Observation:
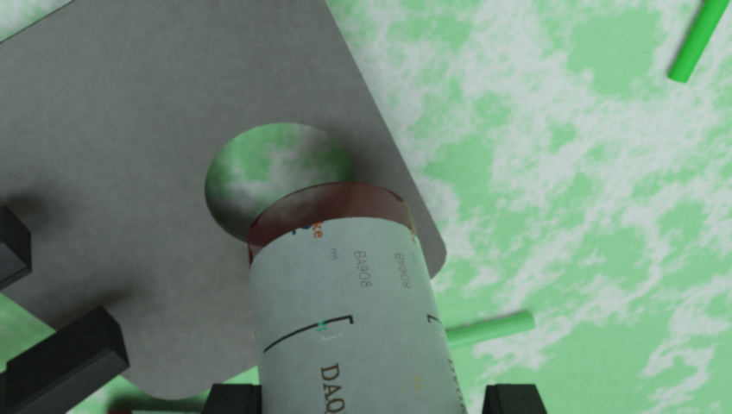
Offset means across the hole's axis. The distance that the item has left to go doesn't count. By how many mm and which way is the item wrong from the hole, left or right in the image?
9.7 mm right

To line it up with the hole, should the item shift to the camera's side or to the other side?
the other side

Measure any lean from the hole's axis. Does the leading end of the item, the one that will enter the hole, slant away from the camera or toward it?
toward
